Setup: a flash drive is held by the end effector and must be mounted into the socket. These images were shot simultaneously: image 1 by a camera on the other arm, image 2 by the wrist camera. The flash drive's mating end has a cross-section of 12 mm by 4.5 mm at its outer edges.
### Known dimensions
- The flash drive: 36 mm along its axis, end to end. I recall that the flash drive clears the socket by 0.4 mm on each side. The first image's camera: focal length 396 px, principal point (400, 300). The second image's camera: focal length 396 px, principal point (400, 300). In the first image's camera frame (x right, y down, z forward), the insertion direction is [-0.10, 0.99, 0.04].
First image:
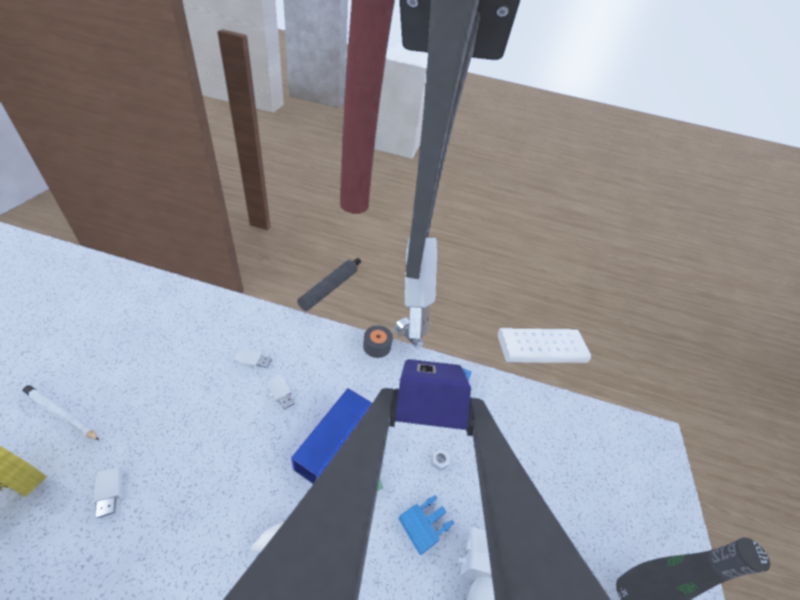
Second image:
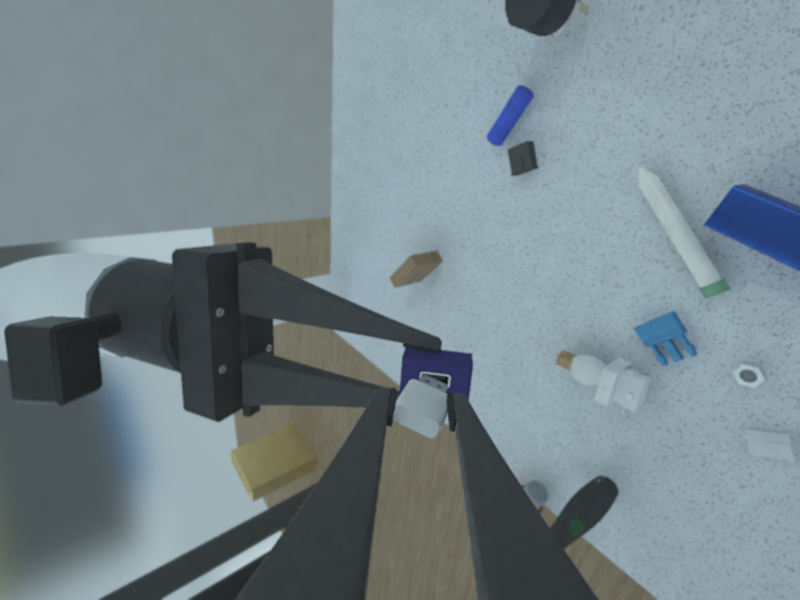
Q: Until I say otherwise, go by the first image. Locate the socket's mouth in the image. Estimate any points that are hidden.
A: (426, 368)
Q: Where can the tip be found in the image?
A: (419, 335)
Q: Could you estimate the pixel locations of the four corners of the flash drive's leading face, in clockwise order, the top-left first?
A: (408, 338), (418, 331), (429, 332), (420, 339)
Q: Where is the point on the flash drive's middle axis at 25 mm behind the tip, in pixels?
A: (421, 269)
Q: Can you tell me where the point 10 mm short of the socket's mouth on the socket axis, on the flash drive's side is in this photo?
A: (429, 342)
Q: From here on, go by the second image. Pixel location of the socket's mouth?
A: (434, 379)
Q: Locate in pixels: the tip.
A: (433, 383)
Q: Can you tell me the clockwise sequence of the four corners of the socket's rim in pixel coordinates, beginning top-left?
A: (421, 373), (449, 376), (447, 386), (420, 383)
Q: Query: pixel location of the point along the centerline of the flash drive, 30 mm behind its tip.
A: (419, 413)
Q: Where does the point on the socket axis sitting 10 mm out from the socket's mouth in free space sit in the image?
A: (433, 389)
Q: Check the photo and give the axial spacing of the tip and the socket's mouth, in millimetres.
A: 12.3 mm
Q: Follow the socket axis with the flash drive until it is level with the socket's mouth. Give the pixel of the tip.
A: (435, 371)
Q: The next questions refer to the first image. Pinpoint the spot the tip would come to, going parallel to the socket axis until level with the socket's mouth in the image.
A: (416, 367)
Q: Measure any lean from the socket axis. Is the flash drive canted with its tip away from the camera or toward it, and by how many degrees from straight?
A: Tip away from the camera, 7°
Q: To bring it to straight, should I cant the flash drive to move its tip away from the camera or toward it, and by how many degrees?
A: Tip toward the camera, 7°
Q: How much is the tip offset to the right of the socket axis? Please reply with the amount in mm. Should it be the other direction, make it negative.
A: -4.0
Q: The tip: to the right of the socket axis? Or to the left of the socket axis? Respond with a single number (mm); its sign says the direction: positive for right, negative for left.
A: -4.0
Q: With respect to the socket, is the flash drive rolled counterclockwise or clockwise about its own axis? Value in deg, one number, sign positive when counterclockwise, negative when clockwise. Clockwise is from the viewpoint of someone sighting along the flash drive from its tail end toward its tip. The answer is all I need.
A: -15
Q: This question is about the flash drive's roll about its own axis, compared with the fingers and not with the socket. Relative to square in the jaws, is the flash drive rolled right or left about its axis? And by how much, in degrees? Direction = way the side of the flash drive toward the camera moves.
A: left, 16 deg
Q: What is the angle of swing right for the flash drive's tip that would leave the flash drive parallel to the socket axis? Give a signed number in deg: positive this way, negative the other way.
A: -4
